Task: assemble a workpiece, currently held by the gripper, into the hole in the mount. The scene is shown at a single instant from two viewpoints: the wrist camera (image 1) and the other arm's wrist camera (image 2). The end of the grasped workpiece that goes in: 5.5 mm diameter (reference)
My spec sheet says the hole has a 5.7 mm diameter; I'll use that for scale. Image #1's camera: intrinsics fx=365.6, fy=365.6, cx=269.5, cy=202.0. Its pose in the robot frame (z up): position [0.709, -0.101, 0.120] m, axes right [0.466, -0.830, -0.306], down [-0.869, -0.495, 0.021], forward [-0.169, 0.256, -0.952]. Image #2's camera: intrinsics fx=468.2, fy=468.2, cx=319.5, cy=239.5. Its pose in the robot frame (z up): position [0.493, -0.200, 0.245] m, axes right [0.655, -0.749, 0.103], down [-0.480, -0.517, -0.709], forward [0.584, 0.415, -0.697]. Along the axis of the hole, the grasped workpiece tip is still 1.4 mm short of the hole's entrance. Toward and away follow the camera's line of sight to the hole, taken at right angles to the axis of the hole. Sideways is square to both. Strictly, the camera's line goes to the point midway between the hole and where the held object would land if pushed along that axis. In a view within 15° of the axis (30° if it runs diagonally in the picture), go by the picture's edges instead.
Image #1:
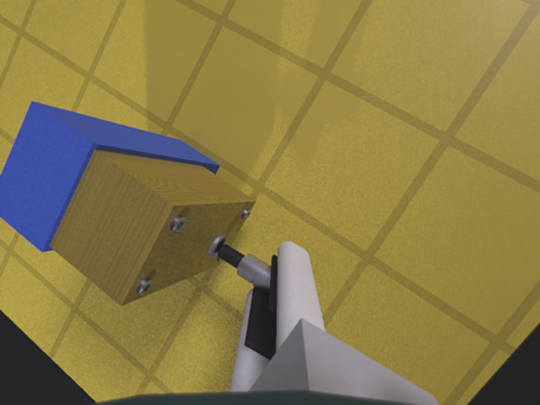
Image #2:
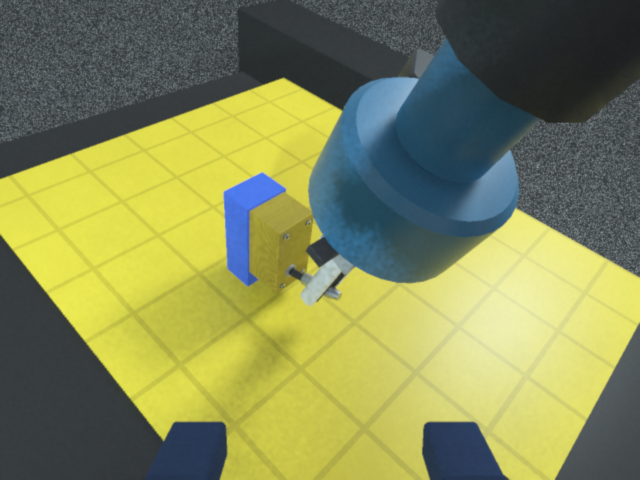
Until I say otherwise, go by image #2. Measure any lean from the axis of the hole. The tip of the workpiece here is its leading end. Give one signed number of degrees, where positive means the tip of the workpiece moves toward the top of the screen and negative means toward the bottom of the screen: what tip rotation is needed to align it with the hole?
10
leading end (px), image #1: (221, 249)
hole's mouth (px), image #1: (219, 246)
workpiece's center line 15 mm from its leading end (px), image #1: (253, 269)
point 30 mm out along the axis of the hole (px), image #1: (285, 293)
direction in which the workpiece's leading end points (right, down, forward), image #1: [-0.81, -0.42, 0.40]
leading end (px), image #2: (292, 272)
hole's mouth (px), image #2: (291, 271)
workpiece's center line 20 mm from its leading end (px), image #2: (315, 284)
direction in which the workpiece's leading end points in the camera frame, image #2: [-0.81, -0.37, 0.46]
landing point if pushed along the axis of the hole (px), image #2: (290, 271)
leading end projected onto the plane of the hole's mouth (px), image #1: (218, 247)
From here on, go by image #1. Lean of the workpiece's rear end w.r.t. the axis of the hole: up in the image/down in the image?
up
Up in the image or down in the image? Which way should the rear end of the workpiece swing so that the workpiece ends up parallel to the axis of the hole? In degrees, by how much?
3 degrees down
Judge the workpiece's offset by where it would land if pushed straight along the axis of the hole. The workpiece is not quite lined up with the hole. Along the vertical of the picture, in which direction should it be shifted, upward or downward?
Upward
